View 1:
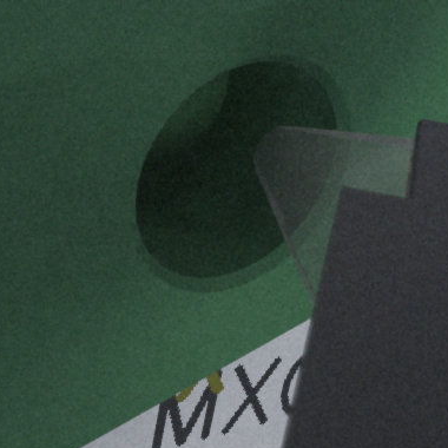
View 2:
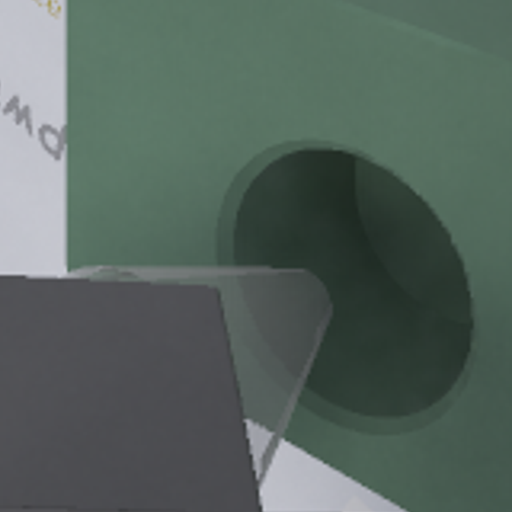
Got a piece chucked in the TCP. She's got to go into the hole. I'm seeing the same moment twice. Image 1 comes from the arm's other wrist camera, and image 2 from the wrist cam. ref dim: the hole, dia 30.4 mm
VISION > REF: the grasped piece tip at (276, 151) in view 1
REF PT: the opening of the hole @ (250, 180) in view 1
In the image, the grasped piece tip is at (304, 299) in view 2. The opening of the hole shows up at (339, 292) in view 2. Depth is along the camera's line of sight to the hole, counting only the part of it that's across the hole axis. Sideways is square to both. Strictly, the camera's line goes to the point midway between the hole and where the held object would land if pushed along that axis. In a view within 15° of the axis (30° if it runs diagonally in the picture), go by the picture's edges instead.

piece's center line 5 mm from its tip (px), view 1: (302, 170)
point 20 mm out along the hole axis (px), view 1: (357, 261)
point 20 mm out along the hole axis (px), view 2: (216, 376)
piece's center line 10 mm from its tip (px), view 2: (246, 338)
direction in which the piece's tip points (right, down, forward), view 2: [0.71, -0.42, 0.57]
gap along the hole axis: 0.2 mm
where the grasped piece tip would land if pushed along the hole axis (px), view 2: (305, 299)
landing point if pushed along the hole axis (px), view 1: (276, 151)

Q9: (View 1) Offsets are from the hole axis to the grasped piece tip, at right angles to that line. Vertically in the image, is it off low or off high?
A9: High

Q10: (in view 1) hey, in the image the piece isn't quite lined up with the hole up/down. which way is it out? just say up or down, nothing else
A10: up

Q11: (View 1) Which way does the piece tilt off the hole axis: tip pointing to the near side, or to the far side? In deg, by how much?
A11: 0°
